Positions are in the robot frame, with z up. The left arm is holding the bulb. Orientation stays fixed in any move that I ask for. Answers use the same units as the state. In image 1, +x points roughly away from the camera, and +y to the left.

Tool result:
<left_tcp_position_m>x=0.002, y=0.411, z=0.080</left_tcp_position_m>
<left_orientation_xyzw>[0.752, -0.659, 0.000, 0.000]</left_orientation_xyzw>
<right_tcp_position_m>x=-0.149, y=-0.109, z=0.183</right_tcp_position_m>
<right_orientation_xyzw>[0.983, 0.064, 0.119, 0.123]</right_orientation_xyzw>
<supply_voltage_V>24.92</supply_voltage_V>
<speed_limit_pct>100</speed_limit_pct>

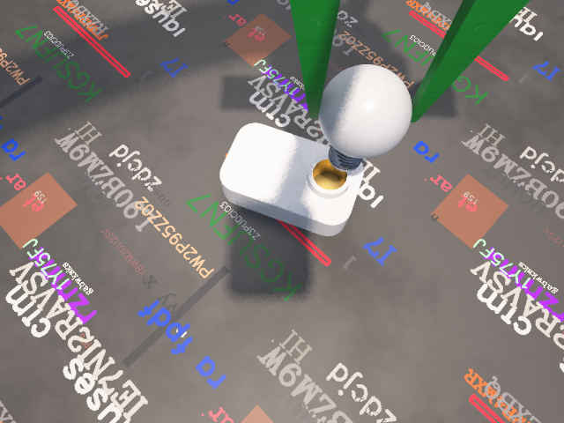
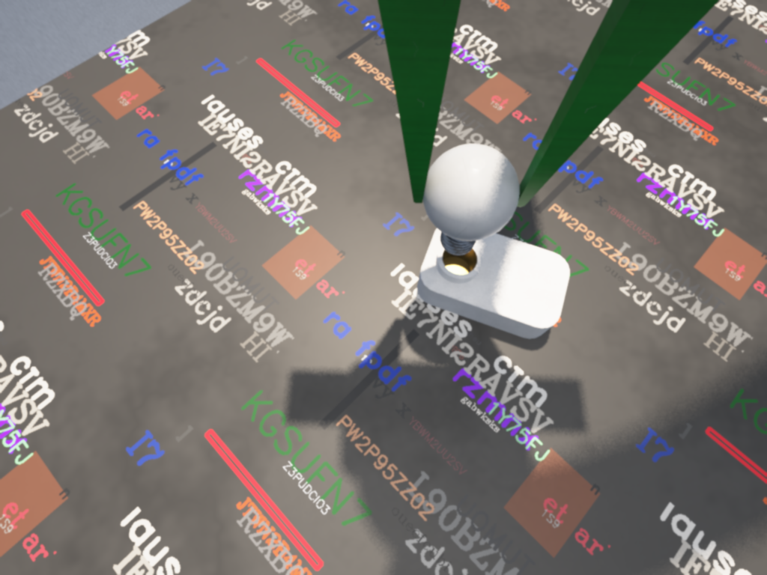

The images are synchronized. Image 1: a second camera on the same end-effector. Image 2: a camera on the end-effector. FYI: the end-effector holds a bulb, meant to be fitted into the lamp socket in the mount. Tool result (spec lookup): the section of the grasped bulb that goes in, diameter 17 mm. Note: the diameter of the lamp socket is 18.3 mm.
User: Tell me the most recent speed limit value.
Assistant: 100%
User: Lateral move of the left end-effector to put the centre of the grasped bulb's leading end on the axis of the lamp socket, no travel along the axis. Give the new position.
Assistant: x=0.001, y=0.416, z=0.080
